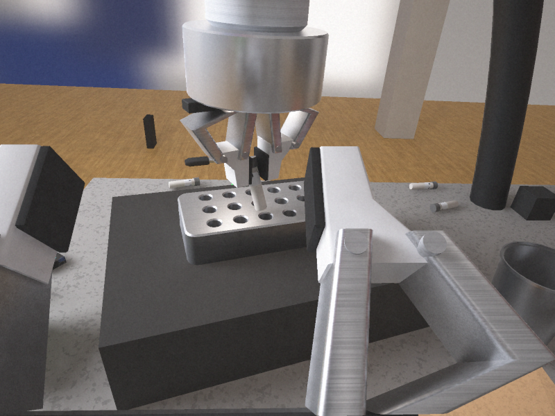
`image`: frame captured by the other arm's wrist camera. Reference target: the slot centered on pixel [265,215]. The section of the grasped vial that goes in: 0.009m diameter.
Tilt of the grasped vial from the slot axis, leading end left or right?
Right

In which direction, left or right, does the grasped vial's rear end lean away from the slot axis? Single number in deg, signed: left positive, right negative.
16

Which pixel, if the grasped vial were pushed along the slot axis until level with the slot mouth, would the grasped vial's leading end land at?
(261, 211)

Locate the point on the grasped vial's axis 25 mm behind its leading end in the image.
(253, 176)

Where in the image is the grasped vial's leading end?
(261, 208)

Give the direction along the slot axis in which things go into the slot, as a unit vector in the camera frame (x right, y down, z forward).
[-0.06, 0.86, 0.51]

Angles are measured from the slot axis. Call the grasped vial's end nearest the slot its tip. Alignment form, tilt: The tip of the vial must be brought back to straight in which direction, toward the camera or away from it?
The tip must be brought back 13° away from the camera.

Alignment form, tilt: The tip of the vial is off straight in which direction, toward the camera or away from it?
The tip is off straight by 13° toward the camera.

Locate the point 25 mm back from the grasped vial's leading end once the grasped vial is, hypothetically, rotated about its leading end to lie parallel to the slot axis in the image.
(262, 178)

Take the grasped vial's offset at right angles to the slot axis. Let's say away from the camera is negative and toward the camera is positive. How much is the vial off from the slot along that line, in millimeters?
-5 mm

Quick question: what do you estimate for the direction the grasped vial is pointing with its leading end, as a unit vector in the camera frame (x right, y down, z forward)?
[0.22, 0.93, 0.31]

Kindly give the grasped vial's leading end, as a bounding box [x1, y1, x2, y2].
[256, 206, 266, 210]

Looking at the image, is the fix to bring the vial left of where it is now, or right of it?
The fix is to bring it right.

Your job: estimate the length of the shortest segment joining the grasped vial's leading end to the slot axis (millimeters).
7 mm
